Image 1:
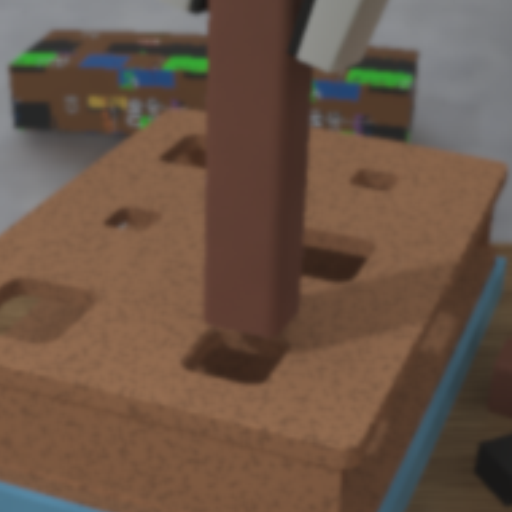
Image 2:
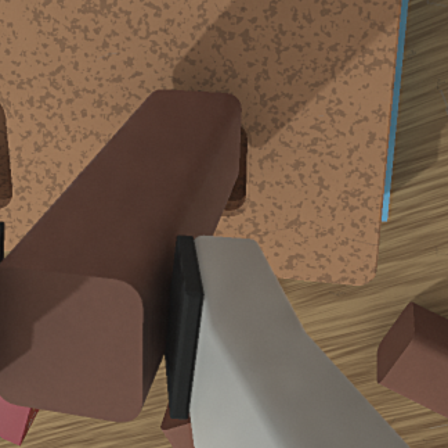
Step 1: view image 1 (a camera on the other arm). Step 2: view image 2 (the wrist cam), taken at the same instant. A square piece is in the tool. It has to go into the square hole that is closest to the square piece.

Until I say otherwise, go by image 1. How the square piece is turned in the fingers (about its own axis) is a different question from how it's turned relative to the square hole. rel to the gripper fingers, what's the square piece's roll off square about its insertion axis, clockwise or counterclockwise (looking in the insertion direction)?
counterclockwise
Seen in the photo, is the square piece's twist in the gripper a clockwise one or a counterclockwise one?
It's a counterclockwise twist.
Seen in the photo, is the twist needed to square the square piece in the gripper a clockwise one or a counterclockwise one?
It's a clockwise twist.
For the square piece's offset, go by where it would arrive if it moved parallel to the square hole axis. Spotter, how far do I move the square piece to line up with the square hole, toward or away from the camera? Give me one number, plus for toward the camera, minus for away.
+9 mm
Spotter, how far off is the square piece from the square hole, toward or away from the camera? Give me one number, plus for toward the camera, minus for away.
-9 mm
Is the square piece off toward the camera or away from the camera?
away from the camera
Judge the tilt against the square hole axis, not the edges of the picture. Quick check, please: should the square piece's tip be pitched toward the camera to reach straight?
No
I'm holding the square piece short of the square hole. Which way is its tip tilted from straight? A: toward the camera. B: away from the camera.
A
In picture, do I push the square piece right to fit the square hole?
No
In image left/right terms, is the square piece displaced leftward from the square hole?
No
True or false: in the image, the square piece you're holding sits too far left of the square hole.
False
